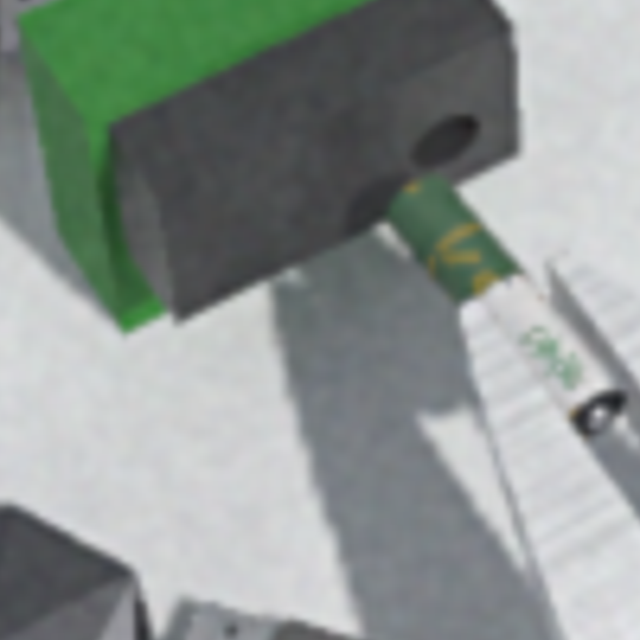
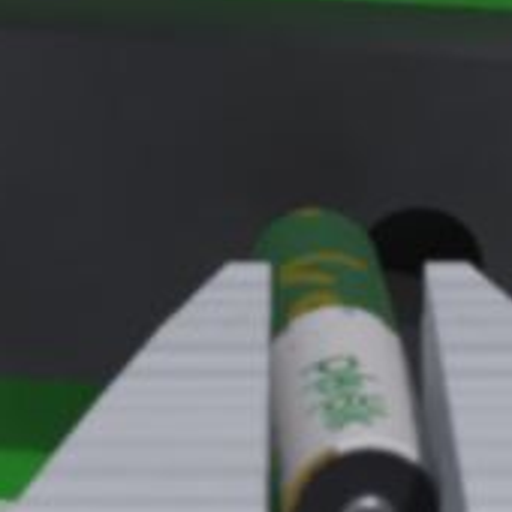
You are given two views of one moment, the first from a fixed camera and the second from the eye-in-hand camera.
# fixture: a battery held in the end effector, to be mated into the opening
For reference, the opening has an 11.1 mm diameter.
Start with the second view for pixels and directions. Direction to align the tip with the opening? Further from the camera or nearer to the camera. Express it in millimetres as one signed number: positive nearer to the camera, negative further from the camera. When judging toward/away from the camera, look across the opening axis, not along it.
-4.5

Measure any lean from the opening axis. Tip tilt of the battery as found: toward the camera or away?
As found, the tip is tilted 3° away from the camera.

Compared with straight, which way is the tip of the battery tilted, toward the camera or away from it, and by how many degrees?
Away from the camera, 3°

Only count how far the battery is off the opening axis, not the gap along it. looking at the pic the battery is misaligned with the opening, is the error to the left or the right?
to the left

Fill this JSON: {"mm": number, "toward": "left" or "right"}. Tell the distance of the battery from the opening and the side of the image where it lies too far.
{"mm": 8.8, "toward": "left"}
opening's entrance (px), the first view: (445, 141)
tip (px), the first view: (417, 202)
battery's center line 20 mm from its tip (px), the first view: (497, 297)
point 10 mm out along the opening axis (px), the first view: (481, 192)
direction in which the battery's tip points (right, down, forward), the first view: [-0.62, -0.64, 0.46]
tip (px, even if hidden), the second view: (312, 269)
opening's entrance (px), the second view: (418, 267)
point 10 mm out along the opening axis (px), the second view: (425, 317)
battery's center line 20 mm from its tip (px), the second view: (334, 366)
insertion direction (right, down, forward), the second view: [0.00, -0.26, 0.97]
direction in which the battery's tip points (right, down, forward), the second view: [-0.07, -0.21, 0.98]
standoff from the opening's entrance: 8.8 mm
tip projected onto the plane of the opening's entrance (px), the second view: (311, 226)
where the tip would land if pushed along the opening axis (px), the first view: (385, 157)

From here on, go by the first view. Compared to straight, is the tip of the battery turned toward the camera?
No

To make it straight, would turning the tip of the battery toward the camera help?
Yes

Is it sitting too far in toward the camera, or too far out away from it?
Too far in toward the camera

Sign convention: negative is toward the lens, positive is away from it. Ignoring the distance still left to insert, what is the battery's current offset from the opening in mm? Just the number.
-5.7

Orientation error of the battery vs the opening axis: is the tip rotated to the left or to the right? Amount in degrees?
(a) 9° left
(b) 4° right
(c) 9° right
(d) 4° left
d
